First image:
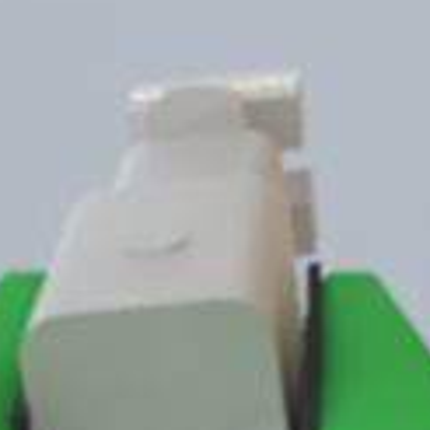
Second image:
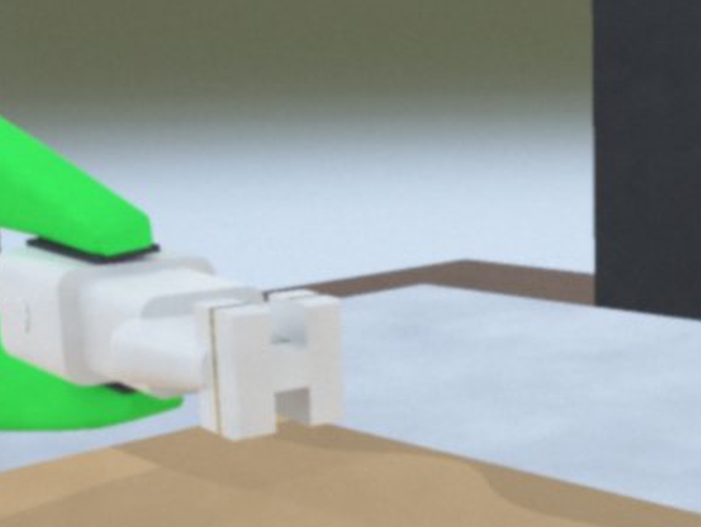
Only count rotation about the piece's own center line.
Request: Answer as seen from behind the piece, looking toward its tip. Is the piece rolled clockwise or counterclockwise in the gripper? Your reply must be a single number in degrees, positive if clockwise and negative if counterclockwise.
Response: -7
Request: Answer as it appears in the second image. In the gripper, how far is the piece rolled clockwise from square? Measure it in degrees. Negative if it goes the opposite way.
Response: +7
